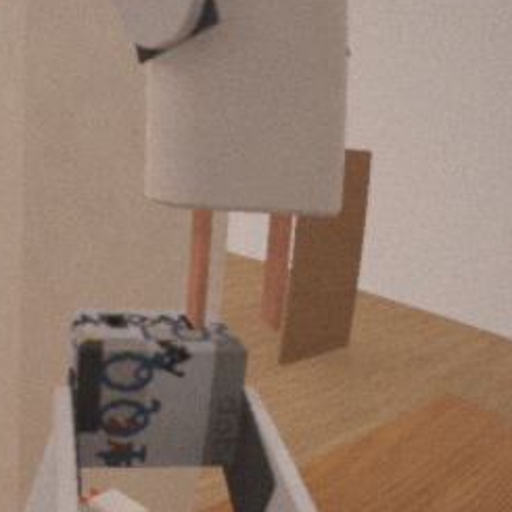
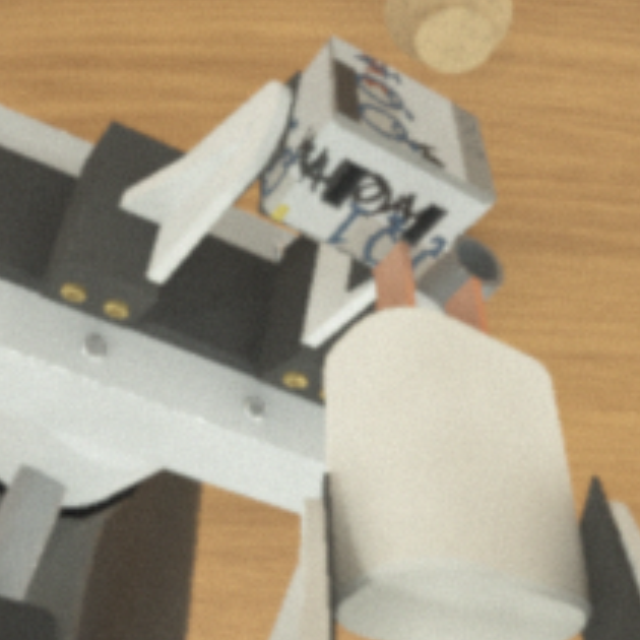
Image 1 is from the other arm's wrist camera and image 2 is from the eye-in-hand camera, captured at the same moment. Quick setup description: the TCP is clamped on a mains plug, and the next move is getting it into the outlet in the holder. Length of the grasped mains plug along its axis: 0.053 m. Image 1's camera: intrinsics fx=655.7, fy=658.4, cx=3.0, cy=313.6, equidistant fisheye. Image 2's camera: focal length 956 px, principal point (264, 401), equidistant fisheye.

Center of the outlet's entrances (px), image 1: (154, 321)
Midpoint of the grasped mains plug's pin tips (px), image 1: (233, 325)
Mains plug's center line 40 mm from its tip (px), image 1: (248, 63)
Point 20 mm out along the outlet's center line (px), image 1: (161, 198)
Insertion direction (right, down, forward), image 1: [0.00, 0.96, 0.28]
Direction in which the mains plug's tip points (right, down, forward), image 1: [0.00, 0.96, 0.27]
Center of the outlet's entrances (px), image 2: (384, 205)
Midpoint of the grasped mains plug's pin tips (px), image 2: (427, 273)
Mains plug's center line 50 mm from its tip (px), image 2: (462, 594)
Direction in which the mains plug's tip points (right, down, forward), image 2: [0.03, -0.78, 0.62]
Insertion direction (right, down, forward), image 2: [0.03, -0.78, 0.62]
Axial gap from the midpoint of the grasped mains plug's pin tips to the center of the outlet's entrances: 1.3 mm
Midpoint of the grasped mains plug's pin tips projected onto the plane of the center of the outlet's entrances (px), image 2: (426, 266)
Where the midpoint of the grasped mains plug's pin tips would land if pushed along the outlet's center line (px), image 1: (232, 333)

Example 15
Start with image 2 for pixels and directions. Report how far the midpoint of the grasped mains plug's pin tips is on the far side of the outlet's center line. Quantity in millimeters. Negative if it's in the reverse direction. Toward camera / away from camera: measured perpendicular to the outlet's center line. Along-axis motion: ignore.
12.1

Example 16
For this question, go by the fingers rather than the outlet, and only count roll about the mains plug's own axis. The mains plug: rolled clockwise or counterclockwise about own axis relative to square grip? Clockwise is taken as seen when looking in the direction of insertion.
Clockwise

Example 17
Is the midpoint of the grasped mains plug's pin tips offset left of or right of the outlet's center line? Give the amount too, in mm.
Right, 4.7 mm

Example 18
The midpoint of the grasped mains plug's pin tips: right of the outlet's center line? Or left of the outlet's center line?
Right

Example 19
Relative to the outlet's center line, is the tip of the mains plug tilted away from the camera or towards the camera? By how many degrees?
Away, 0.1°
